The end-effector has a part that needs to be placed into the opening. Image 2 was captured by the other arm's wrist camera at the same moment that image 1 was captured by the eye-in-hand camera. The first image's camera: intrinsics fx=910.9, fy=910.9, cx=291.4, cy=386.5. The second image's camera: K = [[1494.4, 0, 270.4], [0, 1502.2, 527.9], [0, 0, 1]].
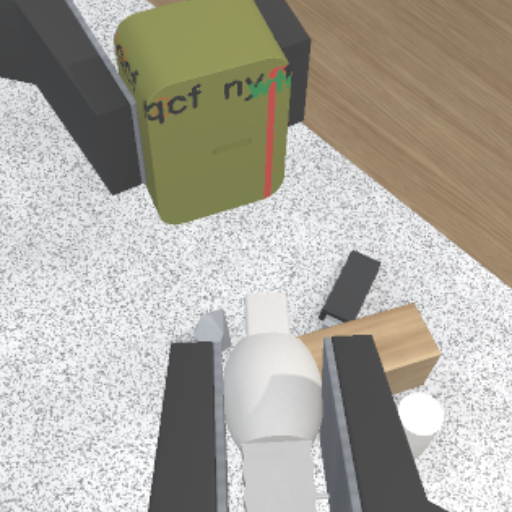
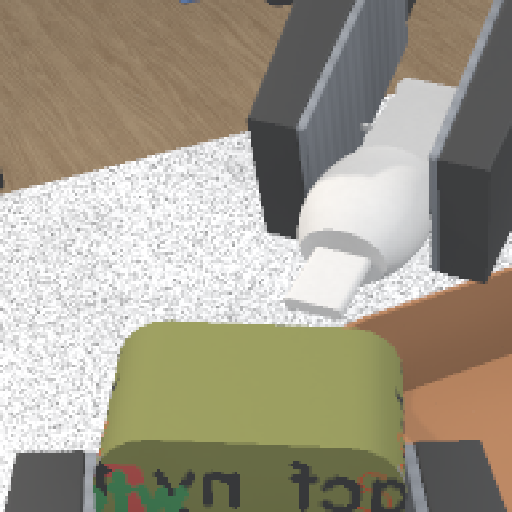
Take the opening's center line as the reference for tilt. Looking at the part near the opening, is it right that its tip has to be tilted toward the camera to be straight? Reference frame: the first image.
Yes
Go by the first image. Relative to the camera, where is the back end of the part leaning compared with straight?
Toward the camera
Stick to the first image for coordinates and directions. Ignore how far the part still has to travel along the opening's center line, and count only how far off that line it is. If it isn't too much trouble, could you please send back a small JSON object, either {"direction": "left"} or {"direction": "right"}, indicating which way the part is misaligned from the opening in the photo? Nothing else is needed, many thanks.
{"direction": "left"}
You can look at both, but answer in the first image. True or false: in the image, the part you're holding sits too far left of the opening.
True
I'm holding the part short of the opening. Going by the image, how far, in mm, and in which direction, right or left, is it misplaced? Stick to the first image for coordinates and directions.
5.9 mm, left
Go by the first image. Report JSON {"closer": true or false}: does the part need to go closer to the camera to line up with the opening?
{"closer": false}
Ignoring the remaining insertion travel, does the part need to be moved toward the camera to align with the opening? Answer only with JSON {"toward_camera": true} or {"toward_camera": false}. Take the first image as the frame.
{"toward_camera": false}
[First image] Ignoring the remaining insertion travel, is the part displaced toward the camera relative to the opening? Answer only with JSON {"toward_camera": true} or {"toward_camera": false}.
{"toward_camera": true}
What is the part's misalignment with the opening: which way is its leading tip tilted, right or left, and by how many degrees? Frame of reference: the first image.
Right, 17 degrees
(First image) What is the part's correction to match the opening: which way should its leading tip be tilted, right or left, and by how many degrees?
Left, 17 degrees
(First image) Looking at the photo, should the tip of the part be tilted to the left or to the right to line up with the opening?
To the left.
